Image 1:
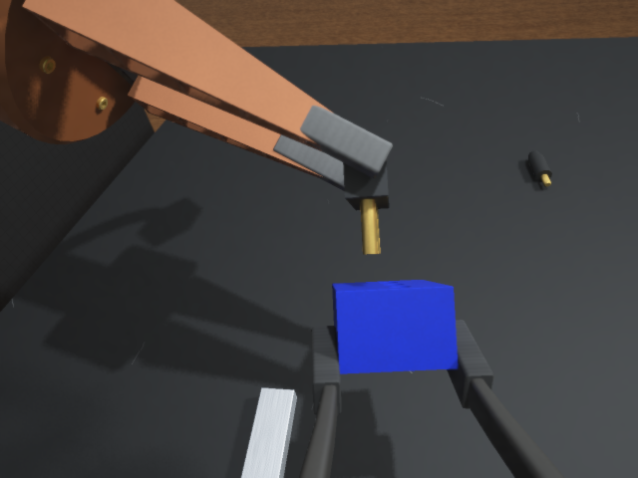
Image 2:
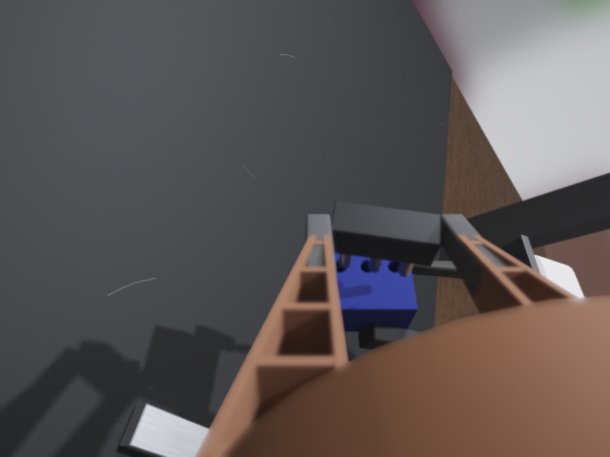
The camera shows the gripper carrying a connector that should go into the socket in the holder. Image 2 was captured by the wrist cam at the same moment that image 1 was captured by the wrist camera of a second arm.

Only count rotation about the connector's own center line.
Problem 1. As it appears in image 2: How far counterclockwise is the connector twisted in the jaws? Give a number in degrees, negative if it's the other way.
-9
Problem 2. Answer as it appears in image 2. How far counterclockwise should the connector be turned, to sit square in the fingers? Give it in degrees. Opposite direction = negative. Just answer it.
9
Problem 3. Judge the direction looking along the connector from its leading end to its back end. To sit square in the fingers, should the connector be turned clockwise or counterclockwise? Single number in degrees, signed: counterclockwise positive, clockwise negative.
-9
